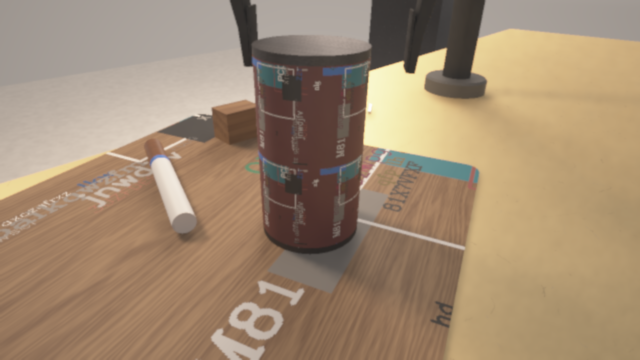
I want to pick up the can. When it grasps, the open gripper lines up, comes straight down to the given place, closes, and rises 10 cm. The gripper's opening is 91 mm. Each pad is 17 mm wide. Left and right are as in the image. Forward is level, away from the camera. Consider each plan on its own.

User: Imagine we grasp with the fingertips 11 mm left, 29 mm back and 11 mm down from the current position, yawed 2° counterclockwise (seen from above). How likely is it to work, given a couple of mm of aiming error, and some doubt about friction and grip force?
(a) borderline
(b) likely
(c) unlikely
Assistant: b

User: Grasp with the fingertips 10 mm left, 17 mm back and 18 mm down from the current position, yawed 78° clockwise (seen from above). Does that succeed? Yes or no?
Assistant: Yes

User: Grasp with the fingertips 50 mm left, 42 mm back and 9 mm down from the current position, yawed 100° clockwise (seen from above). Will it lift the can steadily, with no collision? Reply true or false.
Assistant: false

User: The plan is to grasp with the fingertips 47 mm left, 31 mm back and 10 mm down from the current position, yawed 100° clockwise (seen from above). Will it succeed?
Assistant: No.

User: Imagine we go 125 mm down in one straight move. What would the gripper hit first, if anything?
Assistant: The can

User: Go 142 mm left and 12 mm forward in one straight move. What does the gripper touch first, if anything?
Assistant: The can

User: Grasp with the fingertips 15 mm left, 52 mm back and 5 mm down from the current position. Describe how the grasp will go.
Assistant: It slips out as the fingers close.

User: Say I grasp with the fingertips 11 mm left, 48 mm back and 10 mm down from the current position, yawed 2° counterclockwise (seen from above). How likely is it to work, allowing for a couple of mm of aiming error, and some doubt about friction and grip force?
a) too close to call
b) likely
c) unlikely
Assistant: c

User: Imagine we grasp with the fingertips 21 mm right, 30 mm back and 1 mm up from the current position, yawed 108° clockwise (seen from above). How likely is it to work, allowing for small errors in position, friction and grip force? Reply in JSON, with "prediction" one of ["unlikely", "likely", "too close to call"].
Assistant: {"prediction": "unlikely"}

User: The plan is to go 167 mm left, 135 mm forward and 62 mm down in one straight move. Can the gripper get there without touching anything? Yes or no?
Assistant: Yes

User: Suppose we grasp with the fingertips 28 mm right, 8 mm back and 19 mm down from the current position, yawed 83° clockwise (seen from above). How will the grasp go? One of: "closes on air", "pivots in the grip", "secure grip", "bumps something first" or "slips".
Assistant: slips

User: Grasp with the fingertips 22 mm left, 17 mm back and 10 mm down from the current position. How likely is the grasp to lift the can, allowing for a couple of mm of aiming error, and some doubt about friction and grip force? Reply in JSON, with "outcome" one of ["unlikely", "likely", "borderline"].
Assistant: {"outcome": "borderline"}

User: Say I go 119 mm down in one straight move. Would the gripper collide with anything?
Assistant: Yes.
